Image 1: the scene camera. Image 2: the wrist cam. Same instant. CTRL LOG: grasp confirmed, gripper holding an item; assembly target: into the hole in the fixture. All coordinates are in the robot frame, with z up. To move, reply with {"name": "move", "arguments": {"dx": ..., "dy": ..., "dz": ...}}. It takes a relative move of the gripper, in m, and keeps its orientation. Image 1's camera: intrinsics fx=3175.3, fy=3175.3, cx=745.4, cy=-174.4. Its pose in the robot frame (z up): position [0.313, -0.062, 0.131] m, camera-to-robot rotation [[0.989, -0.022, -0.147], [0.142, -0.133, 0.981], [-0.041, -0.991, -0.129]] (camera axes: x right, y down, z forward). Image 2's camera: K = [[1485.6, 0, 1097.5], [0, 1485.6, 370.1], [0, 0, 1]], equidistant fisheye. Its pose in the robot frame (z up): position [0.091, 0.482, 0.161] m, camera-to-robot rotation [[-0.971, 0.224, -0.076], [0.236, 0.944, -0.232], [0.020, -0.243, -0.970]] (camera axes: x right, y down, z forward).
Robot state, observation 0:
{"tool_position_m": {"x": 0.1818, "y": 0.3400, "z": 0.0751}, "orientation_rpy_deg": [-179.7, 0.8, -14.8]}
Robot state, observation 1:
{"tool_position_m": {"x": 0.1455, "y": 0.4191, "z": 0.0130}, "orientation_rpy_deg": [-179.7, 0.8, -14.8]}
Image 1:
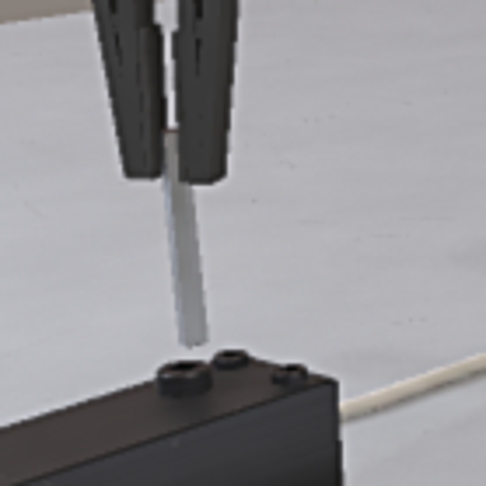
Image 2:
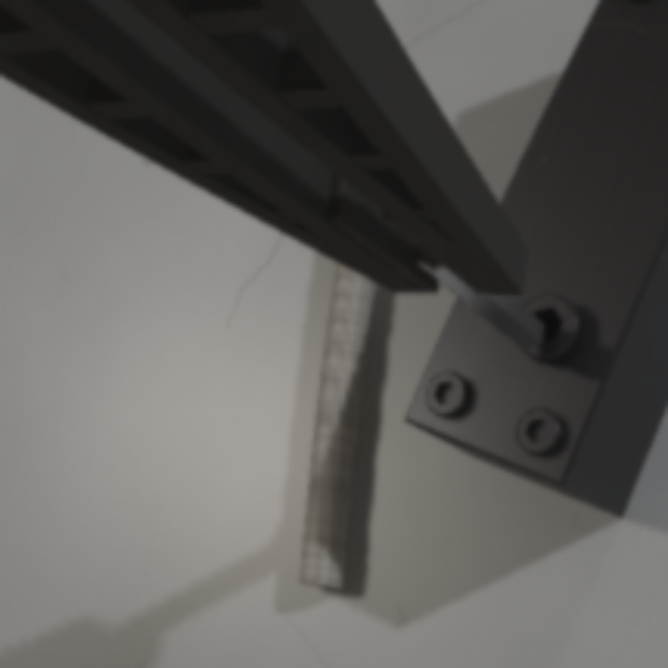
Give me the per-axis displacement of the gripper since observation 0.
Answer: {"x": -0.0363, "y": 0.0791, "z": -0.0621}
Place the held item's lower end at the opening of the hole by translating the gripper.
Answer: {"name": "move", "arguments": {"dx": -0.0014, "dy": -0.0018, "dz": -0.0033}}
